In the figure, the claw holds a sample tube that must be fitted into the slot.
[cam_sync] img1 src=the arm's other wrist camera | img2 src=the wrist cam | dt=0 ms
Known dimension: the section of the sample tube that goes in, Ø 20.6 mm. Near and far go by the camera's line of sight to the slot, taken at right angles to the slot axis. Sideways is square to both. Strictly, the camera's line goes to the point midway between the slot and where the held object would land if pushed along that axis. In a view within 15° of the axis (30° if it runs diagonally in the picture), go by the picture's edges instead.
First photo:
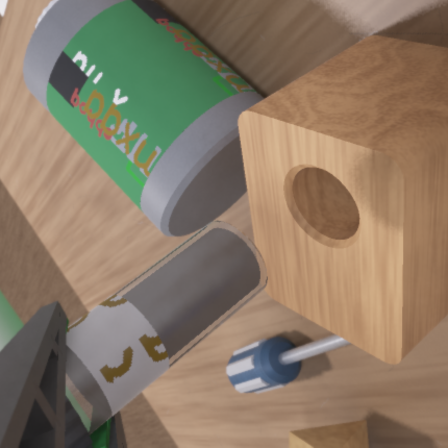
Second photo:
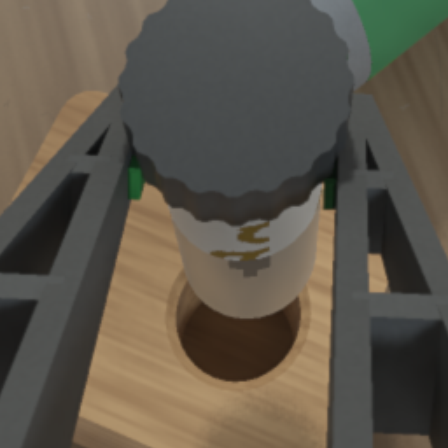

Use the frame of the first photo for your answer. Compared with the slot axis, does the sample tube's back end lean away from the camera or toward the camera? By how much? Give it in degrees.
1.8° away
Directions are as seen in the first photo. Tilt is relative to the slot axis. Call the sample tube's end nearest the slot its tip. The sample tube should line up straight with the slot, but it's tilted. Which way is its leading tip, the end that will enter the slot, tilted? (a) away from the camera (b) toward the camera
b
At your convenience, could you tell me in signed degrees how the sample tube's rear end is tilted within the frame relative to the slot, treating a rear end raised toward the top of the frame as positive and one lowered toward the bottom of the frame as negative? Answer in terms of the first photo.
-1.6°
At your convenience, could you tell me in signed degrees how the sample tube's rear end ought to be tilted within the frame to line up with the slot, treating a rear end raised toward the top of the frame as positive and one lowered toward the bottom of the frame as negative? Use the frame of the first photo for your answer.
+1.6°
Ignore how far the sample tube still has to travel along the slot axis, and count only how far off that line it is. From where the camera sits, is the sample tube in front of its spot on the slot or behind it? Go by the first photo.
behind
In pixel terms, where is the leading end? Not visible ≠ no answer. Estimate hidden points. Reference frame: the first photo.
(238, 254)
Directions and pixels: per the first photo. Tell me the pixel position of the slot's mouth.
(320, 207)
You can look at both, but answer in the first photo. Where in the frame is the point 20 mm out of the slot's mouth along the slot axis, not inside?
(267, 246)
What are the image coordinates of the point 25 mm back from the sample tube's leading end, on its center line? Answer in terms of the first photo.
(162, 314)
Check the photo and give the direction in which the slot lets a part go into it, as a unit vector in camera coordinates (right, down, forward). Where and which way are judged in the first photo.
[0.75, -0.48, 0.44]
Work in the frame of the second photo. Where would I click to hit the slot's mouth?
(238, 312)
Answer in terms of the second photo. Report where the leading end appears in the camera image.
(249, 249)
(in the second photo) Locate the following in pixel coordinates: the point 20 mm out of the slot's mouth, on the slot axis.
(239, 283)
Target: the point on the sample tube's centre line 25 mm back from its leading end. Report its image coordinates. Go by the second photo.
(245, 198)
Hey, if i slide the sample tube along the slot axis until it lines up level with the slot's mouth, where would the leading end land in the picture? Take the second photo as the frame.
(247, 290)
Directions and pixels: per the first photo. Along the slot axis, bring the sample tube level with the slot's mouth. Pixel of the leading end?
(308, 202)
